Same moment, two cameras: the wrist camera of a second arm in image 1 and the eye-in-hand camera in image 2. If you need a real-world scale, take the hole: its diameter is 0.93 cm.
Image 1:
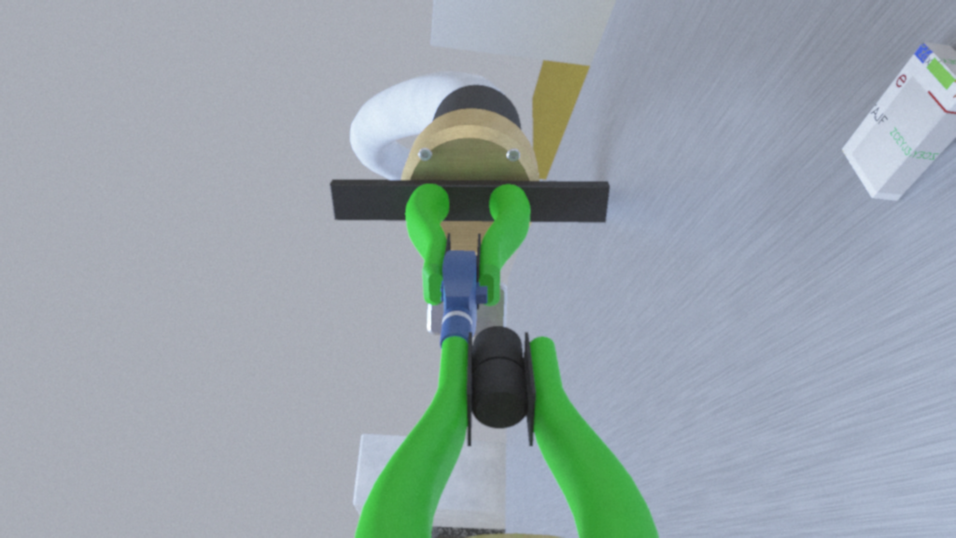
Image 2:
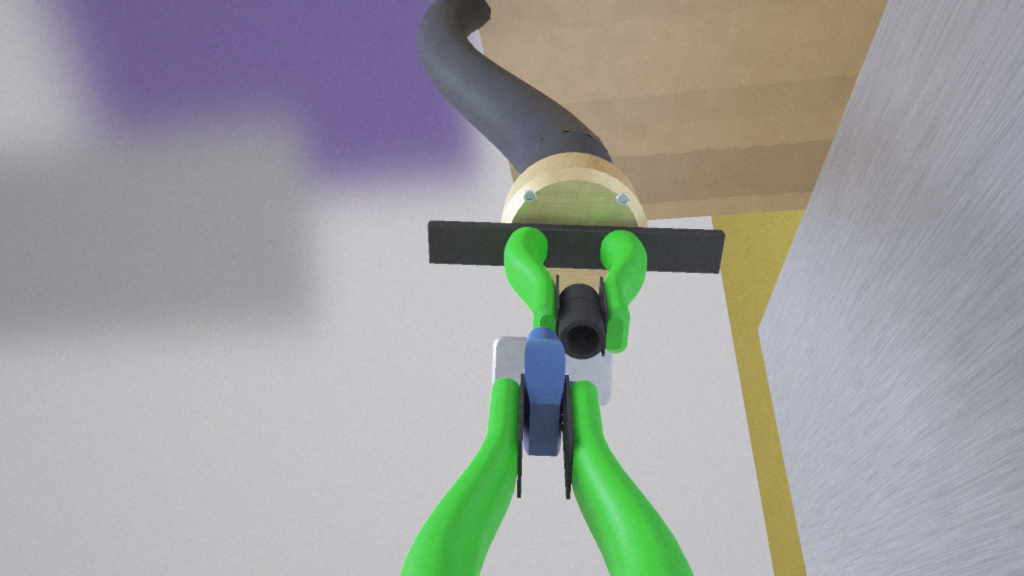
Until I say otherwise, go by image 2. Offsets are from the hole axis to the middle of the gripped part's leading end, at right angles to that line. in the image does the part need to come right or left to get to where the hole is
right
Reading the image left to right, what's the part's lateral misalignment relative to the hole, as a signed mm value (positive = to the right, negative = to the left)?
-11 mm
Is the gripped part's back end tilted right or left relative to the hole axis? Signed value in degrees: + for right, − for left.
1
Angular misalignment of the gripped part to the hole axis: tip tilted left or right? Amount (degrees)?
1° left
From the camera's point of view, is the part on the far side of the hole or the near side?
The near side
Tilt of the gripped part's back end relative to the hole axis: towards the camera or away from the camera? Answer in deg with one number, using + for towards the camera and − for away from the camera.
-2
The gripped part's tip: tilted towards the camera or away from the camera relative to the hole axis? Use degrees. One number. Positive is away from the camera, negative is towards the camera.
-2
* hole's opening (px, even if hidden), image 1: [497, 345]
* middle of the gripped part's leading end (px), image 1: [455, 345]
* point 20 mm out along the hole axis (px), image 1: [495, 303]
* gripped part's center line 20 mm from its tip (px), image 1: [459, 301]
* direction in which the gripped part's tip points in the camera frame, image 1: [-0.02, 0.50, -0.87]
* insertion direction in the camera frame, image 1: [0.00, 0.47, -0.88]
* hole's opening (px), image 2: [582, 340]
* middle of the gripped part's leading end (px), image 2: [542, 338]
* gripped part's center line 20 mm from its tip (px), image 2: [543, 382]
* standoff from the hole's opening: 1 mm
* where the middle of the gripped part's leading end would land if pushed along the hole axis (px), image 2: [542, 337]
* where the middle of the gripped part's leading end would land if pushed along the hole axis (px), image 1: [455, 346]
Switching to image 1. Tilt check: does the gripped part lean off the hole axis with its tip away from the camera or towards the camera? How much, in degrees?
2° away
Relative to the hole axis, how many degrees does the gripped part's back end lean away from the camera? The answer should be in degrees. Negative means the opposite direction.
-2
